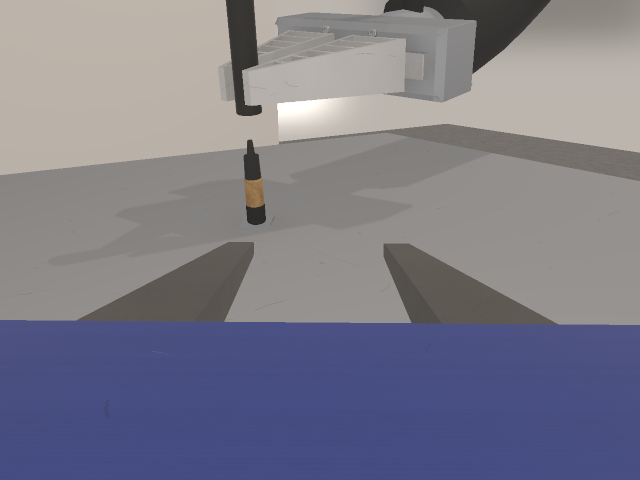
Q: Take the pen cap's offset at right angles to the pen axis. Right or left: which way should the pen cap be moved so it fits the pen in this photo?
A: left
